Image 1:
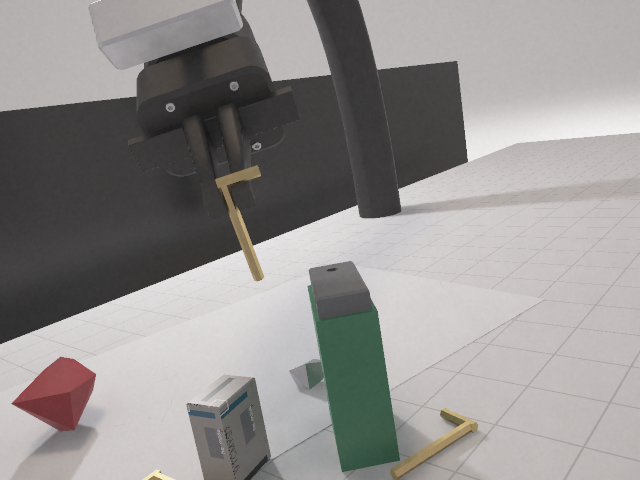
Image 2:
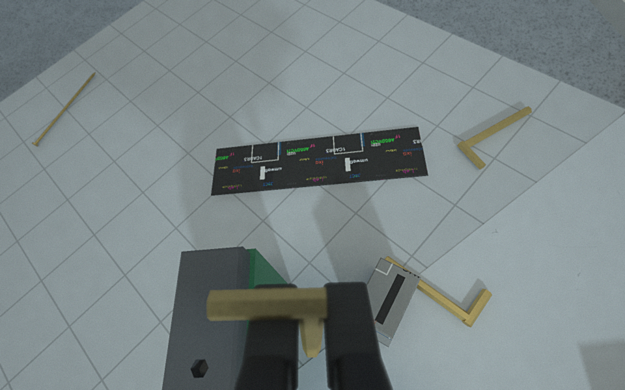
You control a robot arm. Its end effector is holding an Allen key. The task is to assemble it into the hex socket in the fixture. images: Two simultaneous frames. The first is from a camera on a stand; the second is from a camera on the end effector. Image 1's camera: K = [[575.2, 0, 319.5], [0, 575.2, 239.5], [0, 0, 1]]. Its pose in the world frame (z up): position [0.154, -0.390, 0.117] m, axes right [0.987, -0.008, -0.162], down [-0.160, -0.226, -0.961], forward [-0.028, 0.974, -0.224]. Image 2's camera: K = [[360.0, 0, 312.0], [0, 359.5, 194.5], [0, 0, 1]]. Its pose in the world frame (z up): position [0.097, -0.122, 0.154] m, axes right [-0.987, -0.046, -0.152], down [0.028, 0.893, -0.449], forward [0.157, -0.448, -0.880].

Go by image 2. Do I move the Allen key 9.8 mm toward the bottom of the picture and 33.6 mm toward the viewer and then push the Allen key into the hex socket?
Not yet. That move goes the wrong way. Swing the Allen key's tail end 6 deg toward the bottom of the picture and 8 deg away from the viewer, pivoting on its tip. Shift the Allen key 9.8 mm toward the bottom of the picture and 33.6 mm away from the viewer. Then push it straight in.
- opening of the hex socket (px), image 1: x=331, y=269
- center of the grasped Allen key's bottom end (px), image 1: x=259, y=279
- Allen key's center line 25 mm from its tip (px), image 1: x=241, y=231
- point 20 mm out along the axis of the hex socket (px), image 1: x=325, y=229
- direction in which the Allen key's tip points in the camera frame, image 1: [0.30, 0.90, 0.30]
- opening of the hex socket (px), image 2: x=199, y=368
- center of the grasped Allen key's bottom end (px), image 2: x=311, y=349
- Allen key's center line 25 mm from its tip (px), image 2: x=311, y=331
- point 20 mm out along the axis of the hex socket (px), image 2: x=165, y=366
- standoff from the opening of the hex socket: 2.8 mm
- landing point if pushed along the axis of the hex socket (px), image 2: x=313, y=349
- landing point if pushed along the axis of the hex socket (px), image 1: x=260, y=285
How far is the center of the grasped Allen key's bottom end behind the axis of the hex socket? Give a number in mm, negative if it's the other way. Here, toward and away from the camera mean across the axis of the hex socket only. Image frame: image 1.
-3.6
